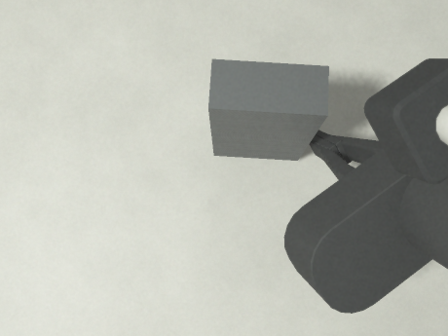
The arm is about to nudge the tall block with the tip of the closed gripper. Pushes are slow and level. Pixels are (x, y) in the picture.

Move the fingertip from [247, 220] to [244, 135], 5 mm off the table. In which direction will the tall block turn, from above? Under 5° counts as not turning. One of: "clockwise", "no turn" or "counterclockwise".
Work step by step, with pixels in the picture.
In the picture, it goes mostly up.
The center of mass is at [261, 118]. Projected to the push's height, it's at [257, 138].
The push's line passes left of the center of mass.
Pushing up, left of the center of mass, turns it clockwise.
Answer: clockwise
